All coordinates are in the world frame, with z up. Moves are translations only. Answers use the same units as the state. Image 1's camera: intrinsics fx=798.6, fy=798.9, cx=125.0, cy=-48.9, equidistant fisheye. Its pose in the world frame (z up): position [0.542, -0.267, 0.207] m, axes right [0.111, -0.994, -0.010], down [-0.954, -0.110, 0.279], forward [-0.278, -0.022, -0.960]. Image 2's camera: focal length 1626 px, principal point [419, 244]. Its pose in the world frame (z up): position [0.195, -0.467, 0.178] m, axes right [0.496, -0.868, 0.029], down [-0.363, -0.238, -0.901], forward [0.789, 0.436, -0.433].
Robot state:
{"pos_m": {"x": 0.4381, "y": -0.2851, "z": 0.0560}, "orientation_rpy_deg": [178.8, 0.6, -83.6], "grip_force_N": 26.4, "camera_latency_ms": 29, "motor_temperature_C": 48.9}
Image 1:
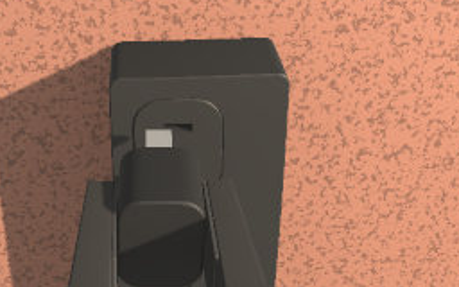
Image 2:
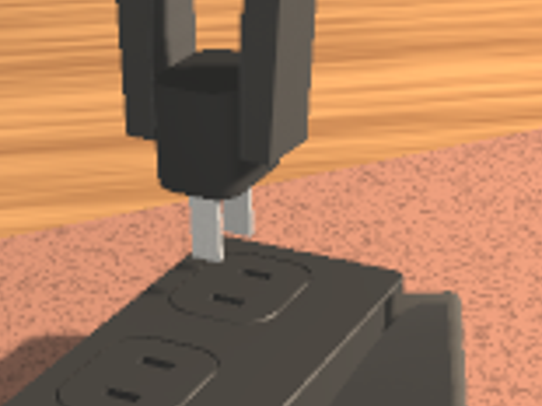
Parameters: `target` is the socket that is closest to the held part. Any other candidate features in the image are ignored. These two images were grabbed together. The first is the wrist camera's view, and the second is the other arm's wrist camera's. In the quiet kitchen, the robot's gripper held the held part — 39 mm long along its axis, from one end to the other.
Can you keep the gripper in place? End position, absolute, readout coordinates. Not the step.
{"x": 0.4381, "y": -0.2851, "z": 0.0560}
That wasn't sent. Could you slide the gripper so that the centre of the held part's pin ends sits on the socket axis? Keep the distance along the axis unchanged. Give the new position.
{"x": 0.4360, "y": -0.2909, "z": 0.0560}
